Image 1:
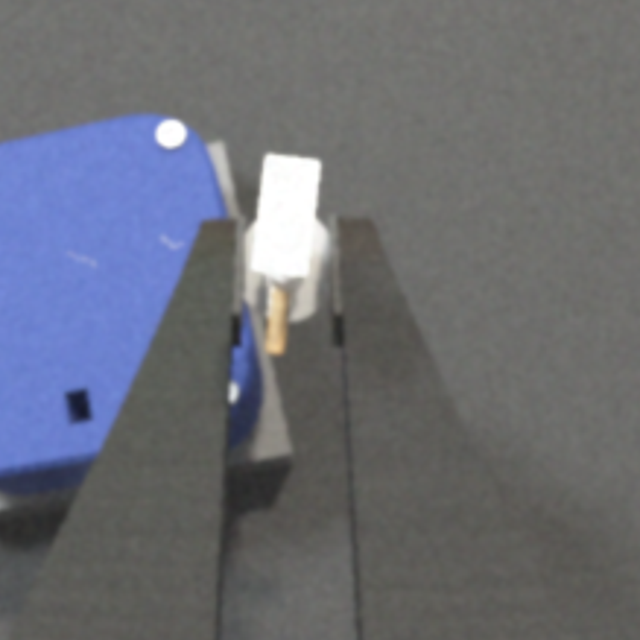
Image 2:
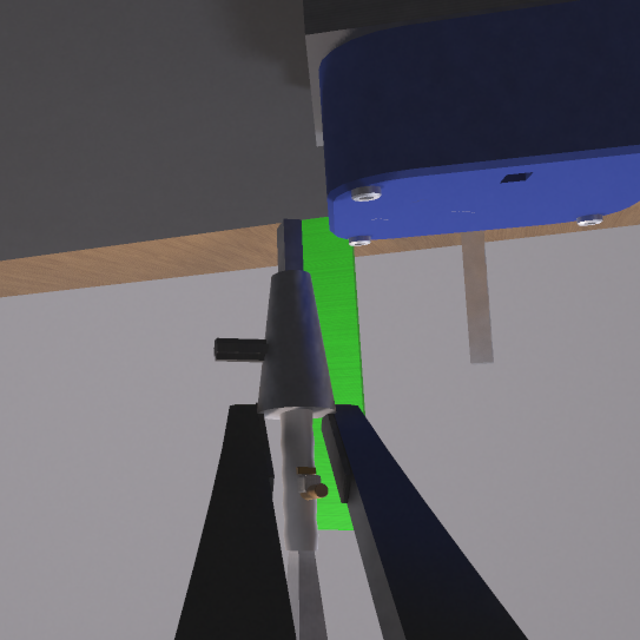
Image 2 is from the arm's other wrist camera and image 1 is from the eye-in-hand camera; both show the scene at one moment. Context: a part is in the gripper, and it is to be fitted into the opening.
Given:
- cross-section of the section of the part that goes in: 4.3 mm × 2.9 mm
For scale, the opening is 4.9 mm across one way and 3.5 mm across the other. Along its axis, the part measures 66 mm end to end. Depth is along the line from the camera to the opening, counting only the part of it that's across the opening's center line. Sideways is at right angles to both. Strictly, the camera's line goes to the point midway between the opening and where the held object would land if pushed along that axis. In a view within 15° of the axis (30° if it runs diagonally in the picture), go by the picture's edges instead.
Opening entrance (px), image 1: (78, 406)
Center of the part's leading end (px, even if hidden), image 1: (286, 292)
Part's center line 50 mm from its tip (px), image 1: (286, 242)
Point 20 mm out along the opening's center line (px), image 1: (43, 374)
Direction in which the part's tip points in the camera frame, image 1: [0.00, 0.30, 0.95]
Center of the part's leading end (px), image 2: (288, 224)
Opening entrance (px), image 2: (516, 177)
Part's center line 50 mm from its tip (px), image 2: (301, 545)
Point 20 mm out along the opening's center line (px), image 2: (527, 320)
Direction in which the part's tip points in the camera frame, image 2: [0.00, -0.97, 0.24]
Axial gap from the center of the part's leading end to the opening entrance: 1.6 mm
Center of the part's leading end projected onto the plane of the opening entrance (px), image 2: (288, 214)
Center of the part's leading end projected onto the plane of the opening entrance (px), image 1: (287, 295)
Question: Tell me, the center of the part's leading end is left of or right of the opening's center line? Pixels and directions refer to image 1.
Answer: Right
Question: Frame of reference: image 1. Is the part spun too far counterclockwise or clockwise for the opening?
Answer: Clockwise
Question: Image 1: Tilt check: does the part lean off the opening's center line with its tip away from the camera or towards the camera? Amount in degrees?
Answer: Away, 11°
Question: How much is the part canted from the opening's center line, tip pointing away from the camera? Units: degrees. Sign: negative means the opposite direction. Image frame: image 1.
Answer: 11
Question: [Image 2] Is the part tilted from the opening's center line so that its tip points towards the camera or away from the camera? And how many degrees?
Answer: Away, 11°
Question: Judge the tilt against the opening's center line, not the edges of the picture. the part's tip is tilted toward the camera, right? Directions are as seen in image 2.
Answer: no
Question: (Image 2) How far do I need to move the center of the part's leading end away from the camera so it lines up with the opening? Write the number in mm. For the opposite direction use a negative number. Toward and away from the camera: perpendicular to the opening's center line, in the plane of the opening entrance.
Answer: -7.1
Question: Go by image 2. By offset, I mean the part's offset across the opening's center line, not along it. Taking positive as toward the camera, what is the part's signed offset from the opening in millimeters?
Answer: -7.1 mm
